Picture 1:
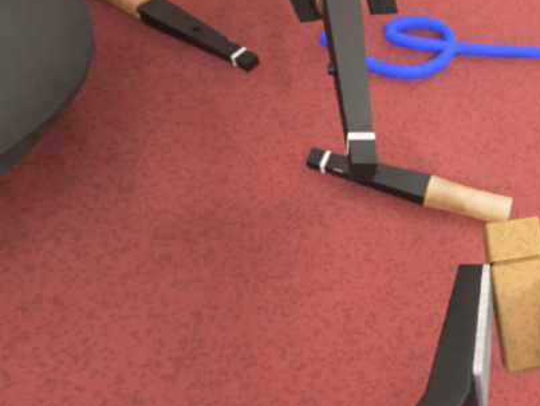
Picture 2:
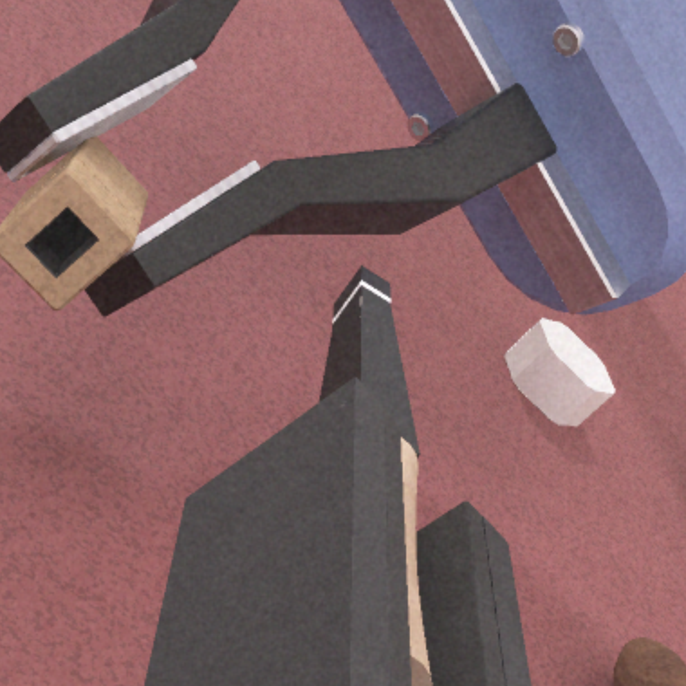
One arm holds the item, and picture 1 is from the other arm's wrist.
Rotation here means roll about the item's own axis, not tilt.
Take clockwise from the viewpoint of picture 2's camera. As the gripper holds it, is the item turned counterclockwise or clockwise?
Counterclockwise
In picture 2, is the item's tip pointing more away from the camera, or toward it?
Away
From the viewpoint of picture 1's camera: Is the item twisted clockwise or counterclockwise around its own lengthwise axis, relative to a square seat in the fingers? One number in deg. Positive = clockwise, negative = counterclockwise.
17
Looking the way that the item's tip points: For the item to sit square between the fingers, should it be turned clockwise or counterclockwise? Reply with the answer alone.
Clockwise
